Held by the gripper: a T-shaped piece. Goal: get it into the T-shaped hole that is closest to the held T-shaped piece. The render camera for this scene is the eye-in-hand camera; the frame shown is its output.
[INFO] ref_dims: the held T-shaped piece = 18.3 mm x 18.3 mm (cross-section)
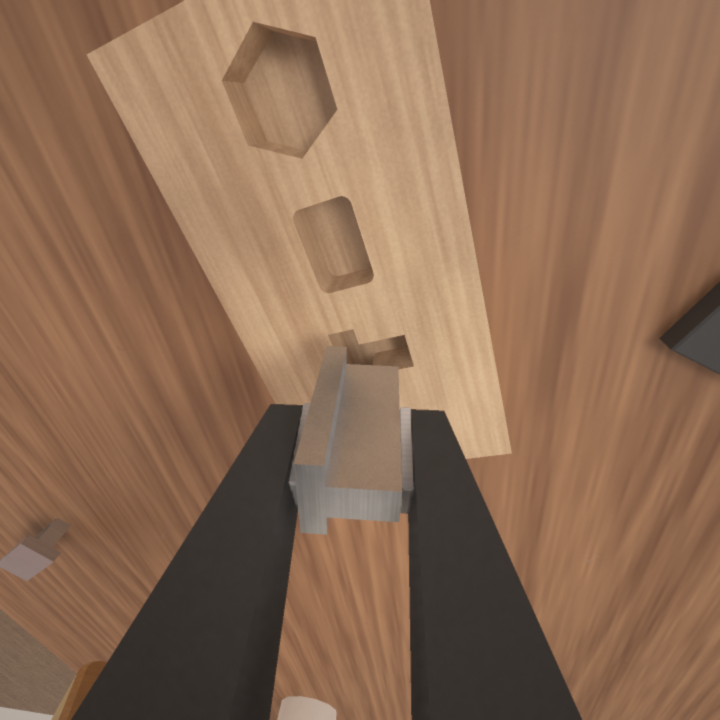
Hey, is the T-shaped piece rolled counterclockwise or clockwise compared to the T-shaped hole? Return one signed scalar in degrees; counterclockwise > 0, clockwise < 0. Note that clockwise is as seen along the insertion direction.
-19
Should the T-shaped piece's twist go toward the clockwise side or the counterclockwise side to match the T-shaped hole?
counterclockwise
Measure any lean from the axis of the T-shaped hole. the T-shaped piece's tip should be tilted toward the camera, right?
yes
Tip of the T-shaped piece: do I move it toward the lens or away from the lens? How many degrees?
Toward the lens, 2°
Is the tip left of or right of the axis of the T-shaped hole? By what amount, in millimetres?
2.0 mm left
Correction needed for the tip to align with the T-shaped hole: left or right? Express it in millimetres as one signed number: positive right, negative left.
2.0
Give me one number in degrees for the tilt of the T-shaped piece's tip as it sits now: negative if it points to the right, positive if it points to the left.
+4°
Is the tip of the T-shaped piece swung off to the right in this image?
No.
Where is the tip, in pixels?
(362, 377)
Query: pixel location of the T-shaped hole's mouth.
(374, 358)
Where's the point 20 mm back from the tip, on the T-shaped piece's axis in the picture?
(356, 429)
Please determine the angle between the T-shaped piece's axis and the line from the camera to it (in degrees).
34
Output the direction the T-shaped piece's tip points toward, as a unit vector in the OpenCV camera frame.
[0.07, -0.52, 0.85]
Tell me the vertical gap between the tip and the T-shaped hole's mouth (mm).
11.6
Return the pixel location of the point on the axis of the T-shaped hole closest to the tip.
(369, 381)
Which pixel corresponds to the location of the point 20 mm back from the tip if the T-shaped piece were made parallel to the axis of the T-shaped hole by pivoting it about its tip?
(350, 430)
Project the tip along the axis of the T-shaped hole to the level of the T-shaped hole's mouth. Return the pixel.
(367, 354)
